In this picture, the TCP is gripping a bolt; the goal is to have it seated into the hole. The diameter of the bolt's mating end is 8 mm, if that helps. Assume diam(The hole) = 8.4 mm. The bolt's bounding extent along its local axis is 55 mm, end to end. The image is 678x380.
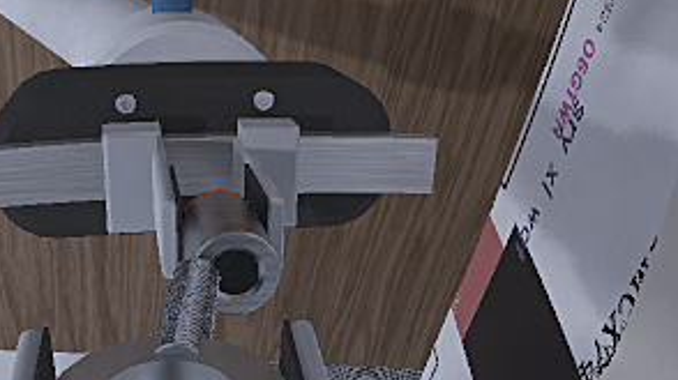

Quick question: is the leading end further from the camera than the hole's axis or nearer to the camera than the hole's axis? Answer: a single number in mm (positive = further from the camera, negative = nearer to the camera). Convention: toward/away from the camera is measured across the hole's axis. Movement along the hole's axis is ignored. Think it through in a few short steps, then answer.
Leading end at (196, 277), hole at (236, 274)
Gap along the axis ≈ 1.0 mm
Pushed straight in, it lands at (195, 275)
Its miss has a component of 10.8 px nearer to the camera
Scale that way ≈ 5.36 px/mm
Offset = 10.8 / 5.36 = 2.0 mm
Final answer: -2.0
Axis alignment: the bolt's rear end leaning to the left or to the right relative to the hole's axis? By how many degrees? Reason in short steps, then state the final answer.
Leading end at (196, 277)
30 mm back along its center line: (177, 371)
If it were straight, that would be at (218, 370)
The difference has a component of 40.2 px to the left
At about 7.51 px/mm, that's 40.2 / 7.51 = 5.4 mm
Its rear end leans asin(5.4 / 30) = 10° that way, so its leading end points to the right
Final answer: 10 deg left
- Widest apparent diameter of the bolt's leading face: 46 px
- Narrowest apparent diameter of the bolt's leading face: 41 px
